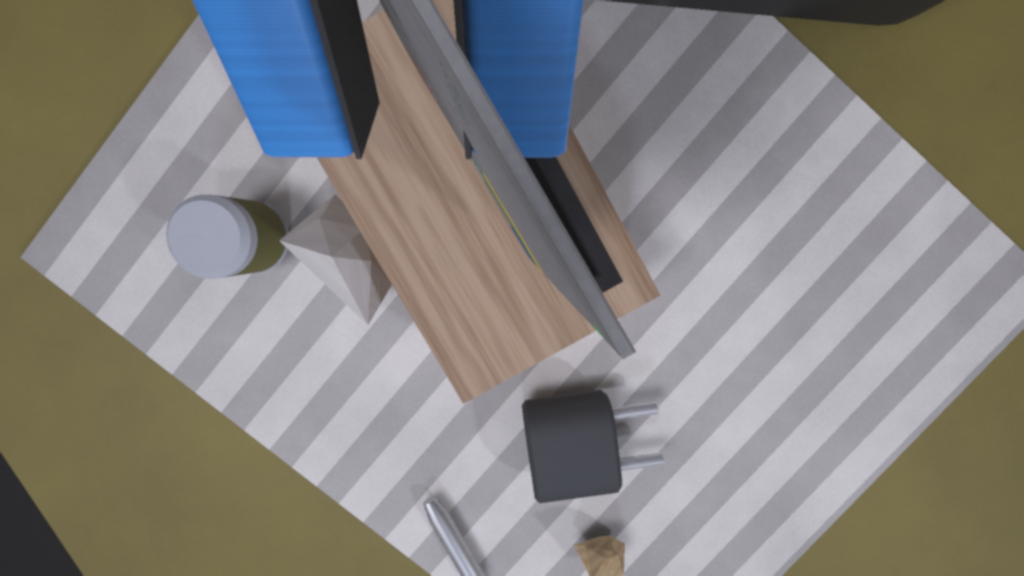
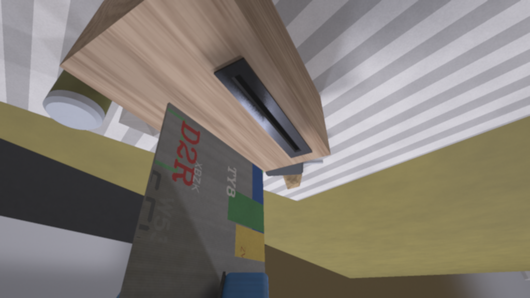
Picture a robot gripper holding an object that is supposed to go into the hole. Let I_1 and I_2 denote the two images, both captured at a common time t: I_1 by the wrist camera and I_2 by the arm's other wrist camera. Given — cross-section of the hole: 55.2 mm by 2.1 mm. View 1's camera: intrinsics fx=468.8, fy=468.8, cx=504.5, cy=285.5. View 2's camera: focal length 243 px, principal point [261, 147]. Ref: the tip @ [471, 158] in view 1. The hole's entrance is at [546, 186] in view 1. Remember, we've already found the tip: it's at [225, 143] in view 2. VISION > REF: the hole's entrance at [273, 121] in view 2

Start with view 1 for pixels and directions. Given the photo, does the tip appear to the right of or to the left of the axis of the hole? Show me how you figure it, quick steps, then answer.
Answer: Tip at [471, 158], hole at [546, 186]
Gap along the axis ≈ 14.7 mm
Pushed straight in, it lands at [475, 167]
Its miss has a component of 70.2 px to the left
Scale that way ≈ 3.77 px/mm
Offset = 70.2 / 3.77 = 18.6 mm
So: Left

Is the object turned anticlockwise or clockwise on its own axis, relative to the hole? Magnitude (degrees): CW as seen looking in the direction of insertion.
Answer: Anticlockwise, 2 degrees

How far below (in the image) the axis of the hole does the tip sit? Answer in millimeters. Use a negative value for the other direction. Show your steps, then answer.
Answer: Tip at [471, 158], hole at [546, 186]
Gap along the axis ≈ 14.7 mm
Pushed straight in, it lands at [475, 167]
Its miss has a component of 18.8 px toward the top of the picture
Scale that way ≈ 3.84 px/mm
Offset = 18.8 / 3.84 = 4.9 mm
So: -4.9

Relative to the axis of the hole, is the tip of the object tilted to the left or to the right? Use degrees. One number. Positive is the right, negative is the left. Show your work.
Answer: Tip at [471, 158]
50 mm back along its center line: [449, 102]
If it were straight, that would be at [444, 94]
The difference has a component of 5.1 px to the right
At about 7.84 px/mm, that's 5.1 / 7.84 = 0.7 mm
Its tail end leans asin(0.7 / 50) = 1° that way, so its tip points to the left
So: -1

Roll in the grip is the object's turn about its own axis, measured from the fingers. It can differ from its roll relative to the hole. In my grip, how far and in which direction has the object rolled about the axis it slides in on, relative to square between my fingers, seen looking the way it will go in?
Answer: 31° counterclockwise

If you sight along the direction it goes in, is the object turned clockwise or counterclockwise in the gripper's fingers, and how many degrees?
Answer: Counterclockwise, 31 degrees

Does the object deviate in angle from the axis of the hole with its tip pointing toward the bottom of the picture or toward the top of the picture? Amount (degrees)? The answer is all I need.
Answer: Up, 1 degree
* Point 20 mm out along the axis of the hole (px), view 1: [553, 177]
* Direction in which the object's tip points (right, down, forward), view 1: [-0.01, -0.13, 0.99]
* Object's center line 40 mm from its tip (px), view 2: [216, 259]
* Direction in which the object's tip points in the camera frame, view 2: [-0.01, -0.85, 0.52]
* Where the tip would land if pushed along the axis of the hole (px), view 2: [228, 113]

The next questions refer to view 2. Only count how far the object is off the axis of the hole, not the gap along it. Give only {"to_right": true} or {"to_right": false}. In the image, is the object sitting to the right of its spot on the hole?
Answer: {"to_right": false}

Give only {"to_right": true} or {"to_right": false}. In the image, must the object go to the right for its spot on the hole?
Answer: {"to_right": true}

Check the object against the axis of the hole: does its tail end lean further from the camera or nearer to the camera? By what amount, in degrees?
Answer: Further, 1 degree

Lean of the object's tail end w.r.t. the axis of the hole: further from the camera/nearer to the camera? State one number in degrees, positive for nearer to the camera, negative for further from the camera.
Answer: -1
